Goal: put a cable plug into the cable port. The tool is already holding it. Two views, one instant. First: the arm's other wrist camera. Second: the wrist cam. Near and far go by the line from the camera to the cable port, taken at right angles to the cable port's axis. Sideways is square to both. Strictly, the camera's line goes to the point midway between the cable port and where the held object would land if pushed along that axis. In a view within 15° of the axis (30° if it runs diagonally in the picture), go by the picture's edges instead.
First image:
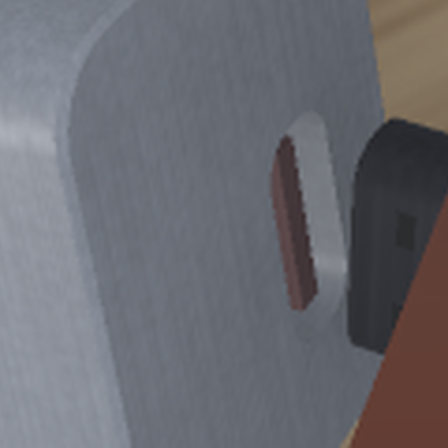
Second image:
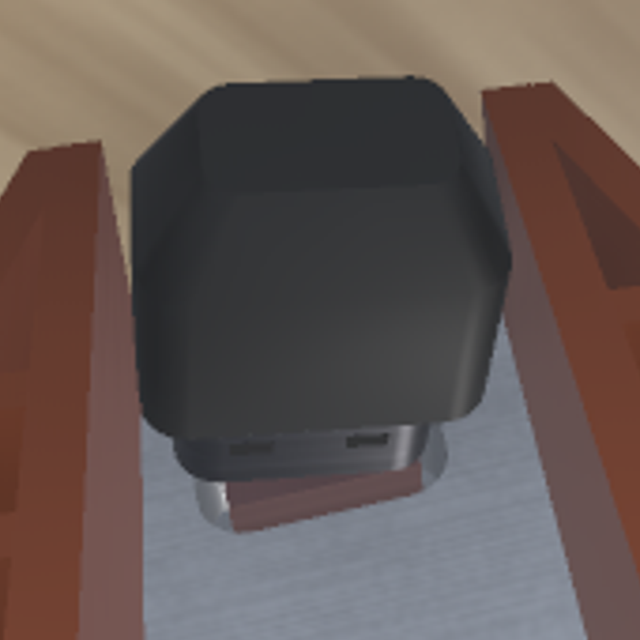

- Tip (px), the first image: (372, 230)
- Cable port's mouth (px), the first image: (310, 227)
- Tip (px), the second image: (300, 432)
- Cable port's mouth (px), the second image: (320, 465)
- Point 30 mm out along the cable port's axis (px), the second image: (267, 133)
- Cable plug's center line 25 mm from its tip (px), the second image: (327, 139)
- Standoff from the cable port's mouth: 4.5 mm
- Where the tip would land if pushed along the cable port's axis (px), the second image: (307, 473)
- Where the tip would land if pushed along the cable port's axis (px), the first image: (305, 218)
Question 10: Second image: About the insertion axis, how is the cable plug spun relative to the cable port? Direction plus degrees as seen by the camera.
CW 5°
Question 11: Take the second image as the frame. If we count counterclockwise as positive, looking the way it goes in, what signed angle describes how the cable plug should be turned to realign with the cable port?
5°
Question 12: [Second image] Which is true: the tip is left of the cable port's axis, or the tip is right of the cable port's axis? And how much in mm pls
Left, 0.8 mm
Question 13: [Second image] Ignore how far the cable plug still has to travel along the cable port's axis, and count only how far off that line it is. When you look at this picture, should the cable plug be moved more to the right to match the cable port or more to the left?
right
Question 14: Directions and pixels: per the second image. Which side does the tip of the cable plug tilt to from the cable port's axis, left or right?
Left
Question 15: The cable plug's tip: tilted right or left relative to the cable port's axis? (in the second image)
Left
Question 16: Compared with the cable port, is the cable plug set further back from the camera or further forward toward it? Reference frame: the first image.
Further forward
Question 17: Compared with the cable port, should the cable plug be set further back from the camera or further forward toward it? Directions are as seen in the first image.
Further back
